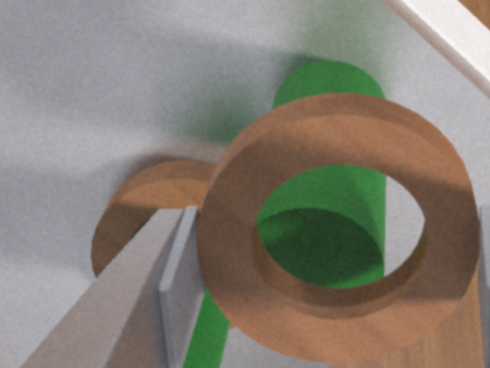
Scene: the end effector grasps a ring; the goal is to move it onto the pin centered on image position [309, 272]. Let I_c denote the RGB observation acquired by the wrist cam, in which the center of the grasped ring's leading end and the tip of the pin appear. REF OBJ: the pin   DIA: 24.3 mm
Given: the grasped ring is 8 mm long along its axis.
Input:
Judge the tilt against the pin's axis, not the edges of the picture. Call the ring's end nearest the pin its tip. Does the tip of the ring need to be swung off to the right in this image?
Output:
Yes.
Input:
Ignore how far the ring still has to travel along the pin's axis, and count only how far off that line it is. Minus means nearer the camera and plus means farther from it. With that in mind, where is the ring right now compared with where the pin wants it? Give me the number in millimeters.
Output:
-15.6 mm
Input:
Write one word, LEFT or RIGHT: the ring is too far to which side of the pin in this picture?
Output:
RIGHT
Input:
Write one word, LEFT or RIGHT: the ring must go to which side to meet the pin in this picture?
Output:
LEFT
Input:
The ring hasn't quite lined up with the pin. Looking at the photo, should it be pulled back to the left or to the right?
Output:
It should be pulled back to the left.
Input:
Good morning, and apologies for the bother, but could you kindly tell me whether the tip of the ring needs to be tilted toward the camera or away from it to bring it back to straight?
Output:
Toward
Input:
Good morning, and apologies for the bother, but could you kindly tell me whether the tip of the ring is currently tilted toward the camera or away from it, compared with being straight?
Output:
Away
